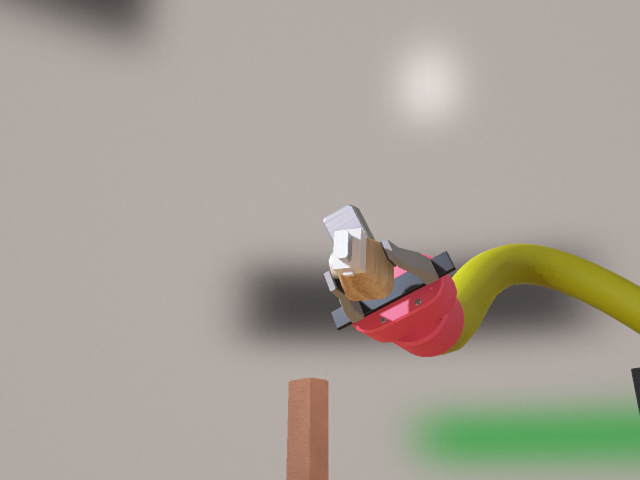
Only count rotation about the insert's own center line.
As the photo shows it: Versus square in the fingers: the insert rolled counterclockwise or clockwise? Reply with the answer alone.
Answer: Clockwise

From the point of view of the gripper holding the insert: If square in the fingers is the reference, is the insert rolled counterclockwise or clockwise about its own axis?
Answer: Counterclockwise
